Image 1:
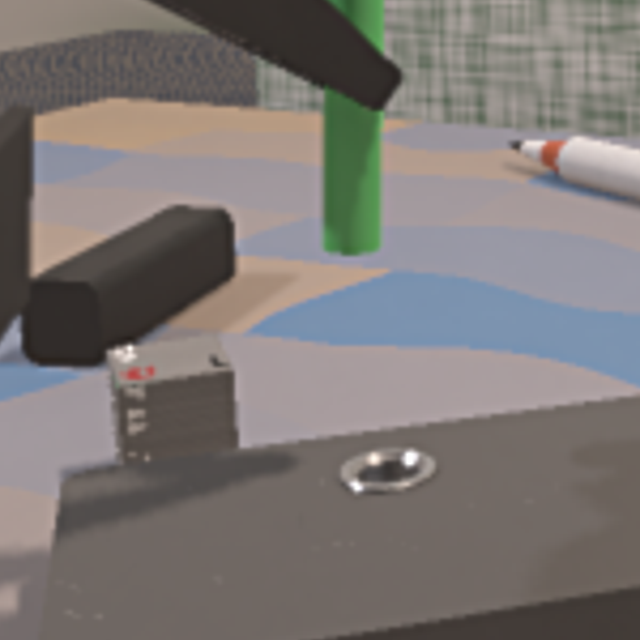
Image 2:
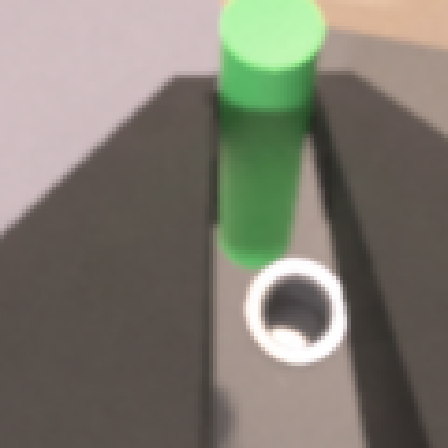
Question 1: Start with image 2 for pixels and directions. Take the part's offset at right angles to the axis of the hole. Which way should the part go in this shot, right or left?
It should go right.
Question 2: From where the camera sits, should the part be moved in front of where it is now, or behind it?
behind
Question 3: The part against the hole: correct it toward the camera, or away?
away
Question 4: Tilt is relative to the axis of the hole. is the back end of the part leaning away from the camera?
yes
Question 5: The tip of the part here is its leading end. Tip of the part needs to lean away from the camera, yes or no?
Yes
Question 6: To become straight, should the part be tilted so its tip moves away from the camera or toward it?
It should be tilted so its tip moves away from the camera.
